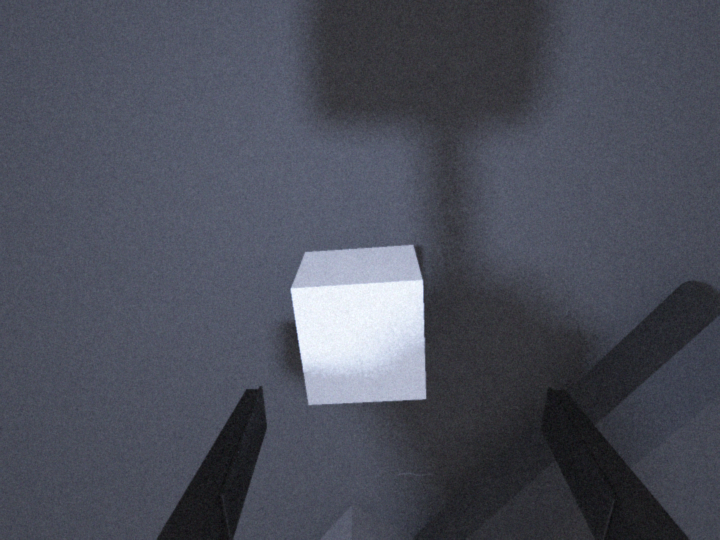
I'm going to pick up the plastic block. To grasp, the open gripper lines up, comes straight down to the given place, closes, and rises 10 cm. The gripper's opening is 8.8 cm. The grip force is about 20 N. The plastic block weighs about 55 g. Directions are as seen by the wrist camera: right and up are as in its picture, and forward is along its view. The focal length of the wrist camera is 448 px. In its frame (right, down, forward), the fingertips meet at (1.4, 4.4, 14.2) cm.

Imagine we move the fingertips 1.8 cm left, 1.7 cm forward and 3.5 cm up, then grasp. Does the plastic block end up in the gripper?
Yes.

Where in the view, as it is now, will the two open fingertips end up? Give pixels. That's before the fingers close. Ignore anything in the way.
(224, 293) and (472, 293)

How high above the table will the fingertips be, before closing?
1.6 cm

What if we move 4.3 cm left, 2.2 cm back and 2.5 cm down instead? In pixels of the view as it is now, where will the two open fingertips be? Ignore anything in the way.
(88, 527) and (416, 531)

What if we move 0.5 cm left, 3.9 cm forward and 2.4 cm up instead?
(273, 317) and (492, 317)

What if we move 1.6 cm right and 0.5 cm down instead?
(314, 421) and (594, 423)

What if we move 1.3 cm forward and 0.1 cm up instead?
(272, 393) and (528, 394)
